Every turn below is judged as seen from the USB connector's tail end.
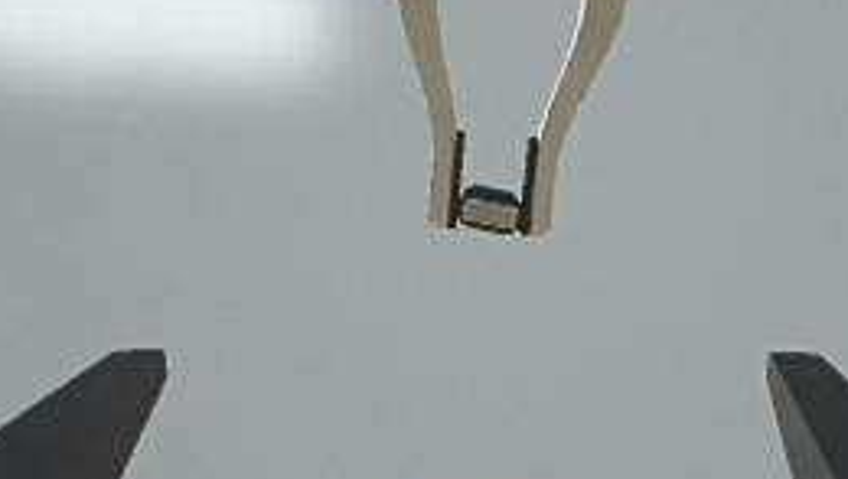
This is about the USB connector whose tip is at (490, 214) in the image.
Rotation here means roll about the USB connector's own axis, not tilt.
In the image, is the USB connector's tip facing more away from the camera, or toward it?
toward
